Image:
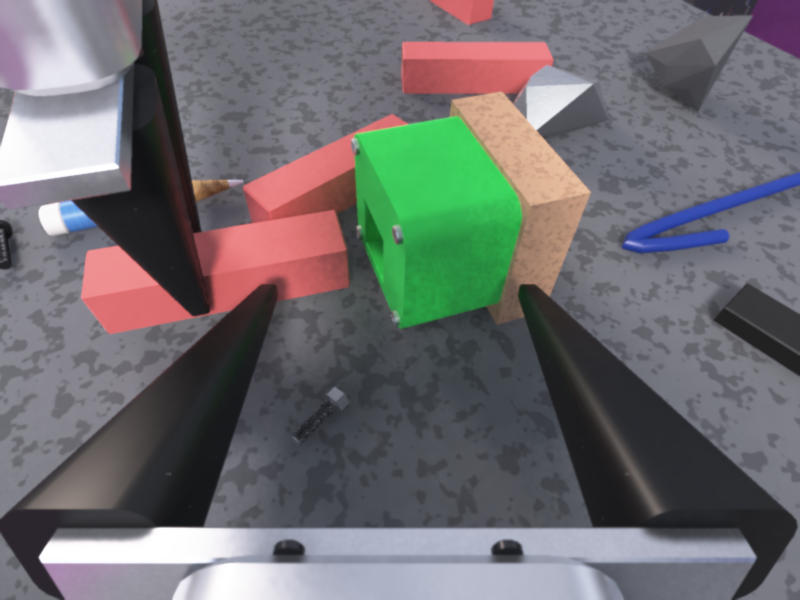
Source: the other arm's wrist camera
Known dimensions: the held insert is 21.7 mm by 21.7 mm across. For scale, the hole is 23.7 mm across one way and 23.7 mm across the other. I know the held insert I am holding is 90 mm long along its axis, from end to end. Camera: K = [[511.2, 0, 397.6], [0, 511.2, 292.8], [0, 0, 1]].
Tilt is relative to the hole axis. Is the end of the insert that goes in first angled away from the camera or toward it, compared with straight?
toward

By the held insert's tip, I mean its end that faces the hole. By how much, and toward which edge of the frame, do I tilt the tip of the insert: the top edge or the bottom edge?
2° toward the top edge
